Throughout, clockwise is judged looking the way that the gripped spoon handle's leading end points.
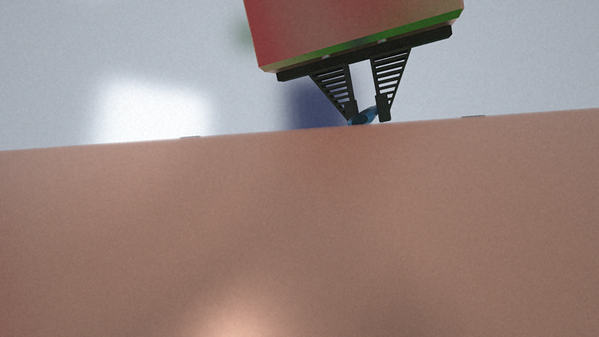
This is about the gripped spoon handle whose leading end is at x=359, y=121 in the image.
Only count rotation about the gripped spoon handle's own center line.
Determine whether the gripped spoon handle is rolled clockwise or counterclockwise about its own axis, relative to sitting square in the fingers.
Clockwise
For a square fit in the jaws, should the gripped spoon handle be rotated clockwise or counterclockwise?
Counterclockwise
